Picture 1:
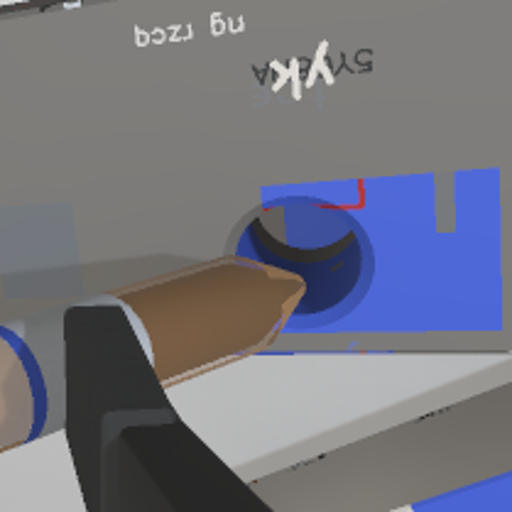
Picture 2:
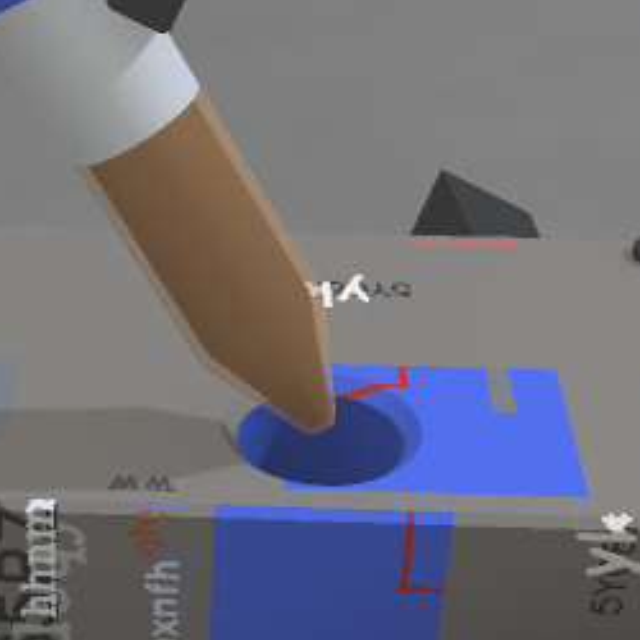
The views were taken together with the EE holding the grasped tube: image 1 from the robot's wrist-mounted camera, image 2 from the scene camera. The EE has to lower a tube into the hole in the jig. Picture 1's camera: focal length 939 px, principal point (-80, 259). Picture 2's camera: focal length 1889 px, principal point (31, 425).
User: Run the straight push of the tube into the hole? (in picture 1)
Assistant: Not yet. Tilt the tube's rear end 32° right, pivoting on its tip. Move the tube 3 mm closer to the camera. Then guide it straight in.
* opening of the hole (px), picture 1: (296, 263)
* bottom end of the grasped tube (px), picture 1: (294, 285)
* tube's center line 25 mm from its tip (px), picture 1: (191, 320)
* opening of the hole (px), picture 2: (321, 426)
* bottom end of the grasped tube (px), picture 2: (320, 424)
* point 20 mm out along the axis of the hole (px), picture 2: (332, 278)
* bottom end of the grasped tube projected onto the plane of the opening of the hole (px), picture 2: (319, 440)
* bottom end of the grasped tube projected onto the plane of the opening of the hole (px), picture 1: (295, 280)

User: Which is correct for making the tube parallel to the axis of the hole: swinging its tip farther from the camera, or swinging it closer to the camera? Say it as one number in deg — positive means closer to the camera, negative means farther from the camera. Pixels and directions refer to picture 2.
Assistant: -4
